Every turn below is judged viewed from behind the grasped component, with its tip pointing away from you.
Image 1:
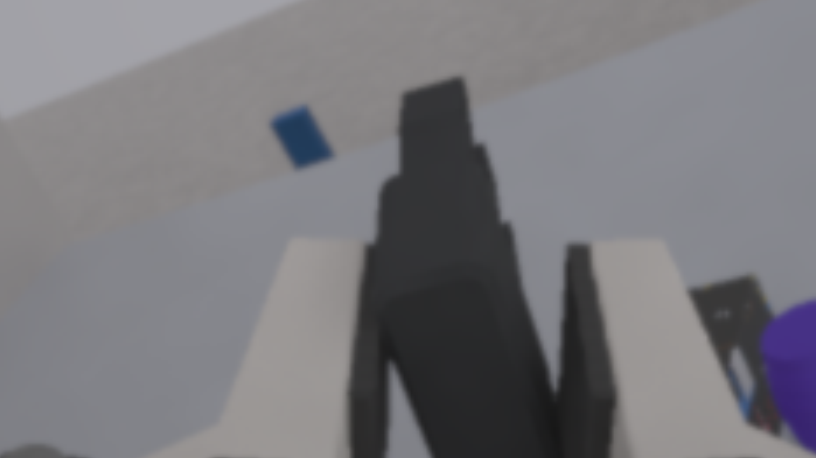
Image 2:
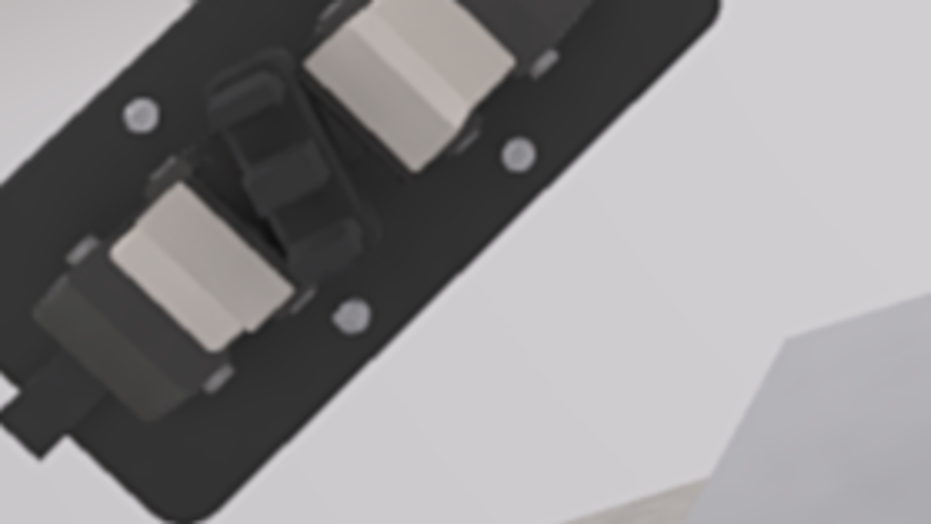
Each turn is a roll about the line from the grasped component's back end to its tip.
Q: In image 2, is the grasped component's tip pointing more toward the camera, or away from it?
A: toward
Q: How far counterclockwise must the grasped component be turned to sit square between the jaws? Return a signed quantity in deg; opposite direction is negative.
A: -17
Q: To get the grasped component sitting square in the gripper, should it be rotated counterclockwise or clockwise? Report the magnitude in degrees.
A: clockwise, 17°
